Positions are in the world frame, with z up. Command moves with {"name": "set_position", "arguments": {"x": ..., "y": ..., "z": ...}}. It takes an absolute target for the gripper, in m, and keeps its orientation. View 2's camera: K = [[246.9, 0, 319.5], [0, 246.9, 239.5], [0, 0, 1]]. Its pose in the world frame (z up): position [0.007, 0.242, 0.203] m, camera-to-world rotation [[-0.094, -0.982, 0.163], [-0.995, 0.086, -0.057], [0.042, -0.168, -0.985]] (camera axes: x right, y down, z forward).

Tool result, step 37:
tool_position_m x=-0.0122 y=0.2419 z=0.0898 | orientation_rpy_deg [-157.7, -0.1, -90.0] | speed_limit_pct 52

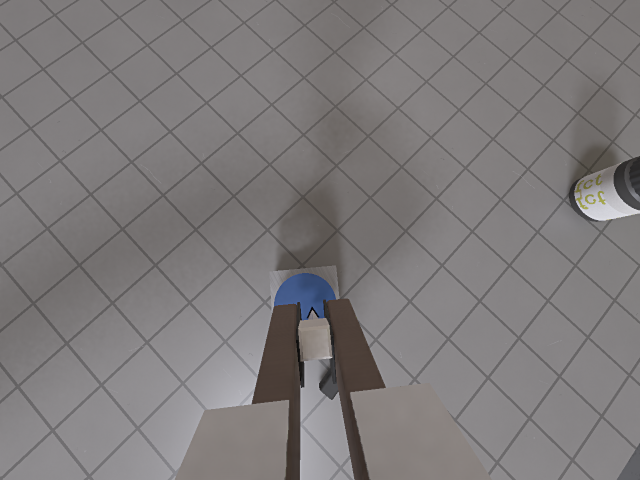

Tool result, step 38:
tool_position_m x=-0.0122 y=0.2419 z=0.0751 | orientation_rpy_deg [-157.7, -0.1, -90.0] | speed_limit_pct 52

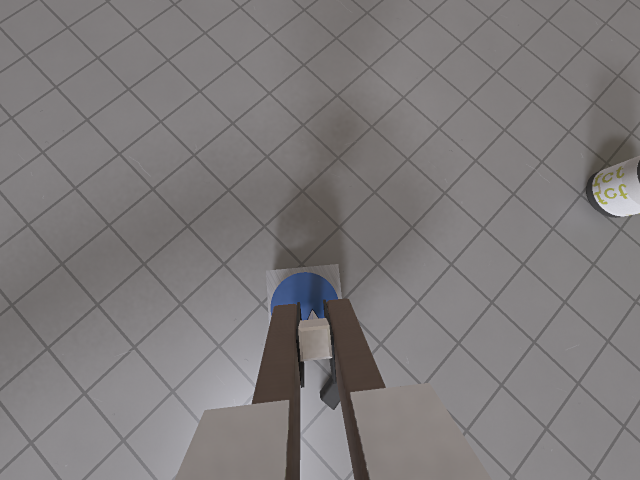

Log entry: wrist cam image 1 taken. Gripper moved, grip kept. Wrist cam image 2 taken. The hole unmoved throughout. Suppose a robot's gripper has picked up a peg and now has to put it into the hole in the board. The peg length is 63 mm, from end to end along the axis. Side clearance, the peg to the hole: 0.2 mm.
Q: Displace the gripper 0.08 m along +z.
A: {"name": "set_position", "arguments": {"x": -0.0122, "y": 0.2419, "z": 0.1551}}

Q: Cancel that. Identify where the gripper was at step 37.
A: x=-0.0122 y=0.2419 z=0.0898

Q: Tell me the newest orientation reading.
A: [-157.7, -0.1, -90.0]
